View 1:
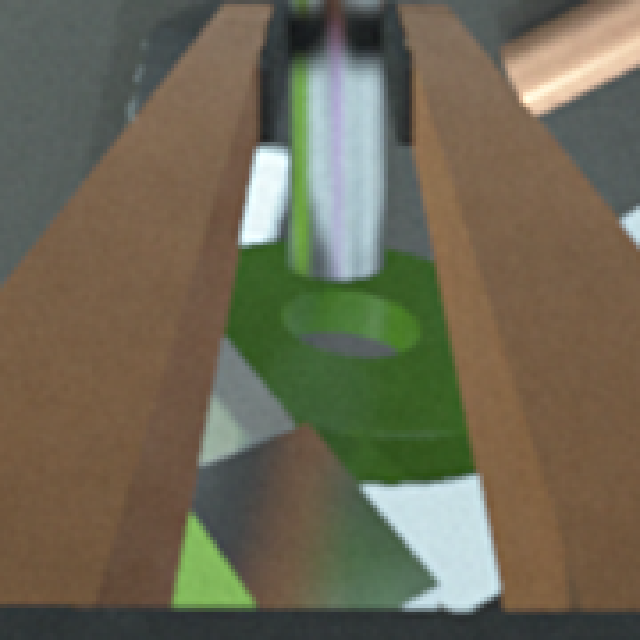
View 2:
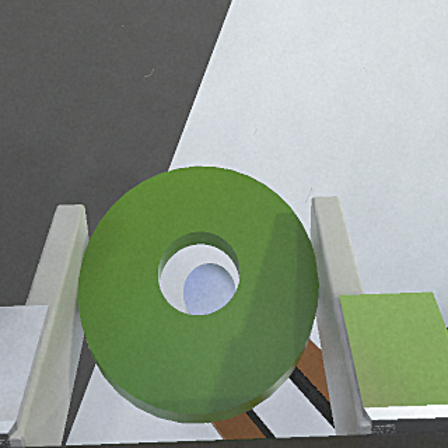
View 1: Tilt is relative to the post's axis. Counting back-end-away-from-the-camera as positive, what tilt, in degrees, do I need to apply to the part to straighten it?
-5.9 degrees
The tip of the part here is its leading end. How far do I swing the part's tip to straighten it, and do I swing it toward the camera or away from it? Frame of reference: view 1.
5.9°, away from the camera
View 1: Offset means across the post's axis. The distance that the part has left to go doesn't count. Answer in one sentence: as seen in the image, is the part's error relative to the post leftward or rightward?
Its error is rightward.
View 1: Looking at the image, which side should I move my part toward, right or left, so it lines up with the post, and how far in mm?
Left, 1.7 mm
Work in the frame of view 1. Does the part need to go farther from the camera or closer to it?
Closer to the camera, by 1.0 mm.
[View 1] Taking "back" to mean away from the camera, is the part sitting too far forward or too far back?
too far back
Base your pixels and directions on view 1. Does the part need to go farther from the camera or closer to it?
Closer to the camera, by 1.0 mm.
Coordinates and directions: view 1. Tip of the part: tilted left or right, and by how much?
Right by 6.6°
